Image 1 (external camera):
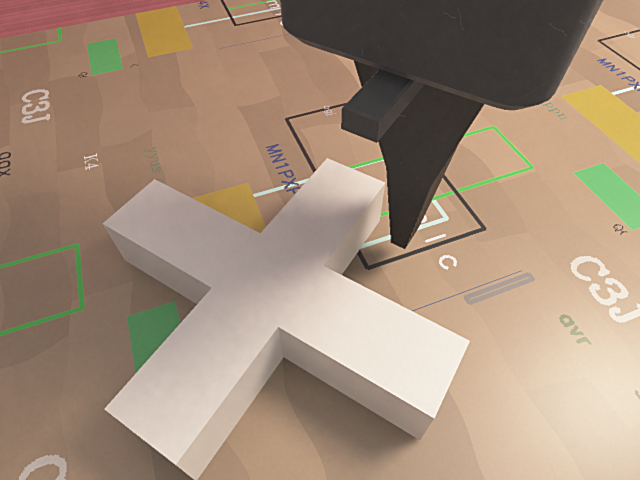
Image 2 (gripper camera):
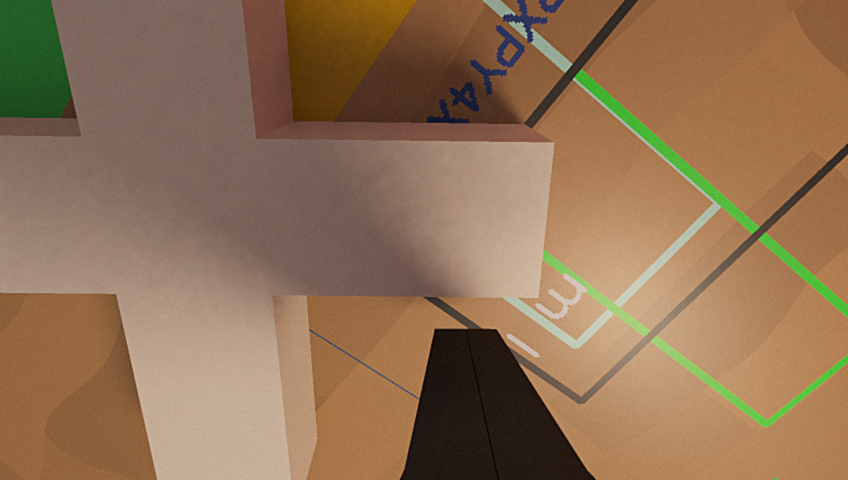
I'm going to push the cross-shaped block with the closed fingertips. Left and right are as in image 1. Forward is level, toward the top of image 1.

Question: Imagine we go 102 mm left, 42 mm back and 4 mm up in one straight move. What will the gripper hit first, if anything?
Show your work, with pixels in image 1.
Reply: Path of the gripper's tip: [404, 236] to [123, 328]
Height above the table: 12 mm to 16 mm
After 21 mm, a finger hits the cross-shaped block at [339, 243].
Answer: The cross-shaped block
